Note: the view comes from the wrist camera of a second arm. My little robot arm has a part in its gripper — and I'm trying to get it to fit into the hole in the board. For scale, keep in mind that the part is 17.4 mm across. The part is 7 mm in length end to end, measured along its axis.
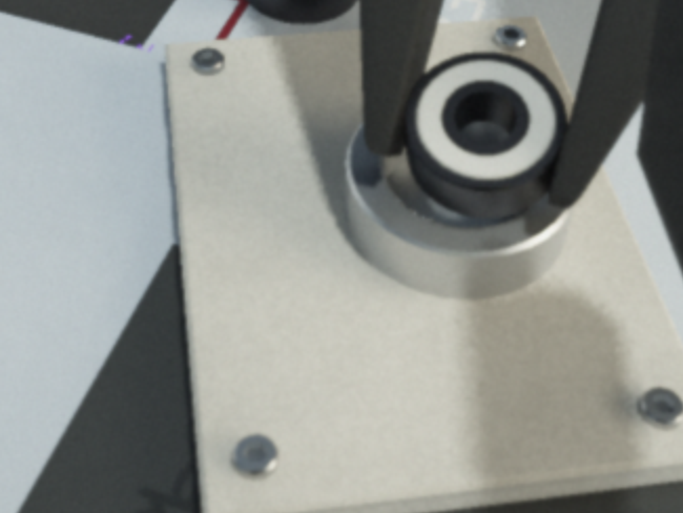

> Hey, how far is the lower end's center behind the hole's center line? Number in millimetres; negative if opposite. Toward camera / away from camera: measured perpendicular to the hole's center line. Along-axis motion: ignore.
-0.5

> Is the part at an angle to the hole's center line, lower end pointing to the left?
no

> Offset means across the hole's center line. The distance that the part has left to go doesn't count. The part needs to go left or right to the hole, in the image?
Left

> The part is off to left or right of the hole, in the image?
Right

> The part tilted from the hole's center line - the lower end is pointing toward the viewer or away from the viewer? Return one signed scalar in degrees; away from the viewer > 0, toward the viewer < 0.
16

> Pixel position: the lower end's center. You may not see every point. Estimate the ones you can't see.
(483, 147)

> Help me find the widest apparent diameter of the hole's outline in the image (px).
157 px

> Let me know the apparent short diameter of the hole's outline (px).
111 px

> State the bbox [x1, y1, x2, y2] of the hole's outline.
[383, 110, 539, 224]

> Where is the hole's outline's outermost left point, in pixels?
(384, 152)

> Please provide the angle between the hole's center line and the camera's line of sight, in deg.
45°

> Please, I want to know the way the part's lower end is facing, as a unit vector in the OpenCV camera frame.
[0.08, 0.57, 0.82]

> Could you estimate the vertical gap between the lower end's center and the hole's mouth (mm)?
3.8 mm

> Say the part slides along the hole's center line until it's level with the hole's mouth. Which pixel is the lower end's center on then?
(480, 171)
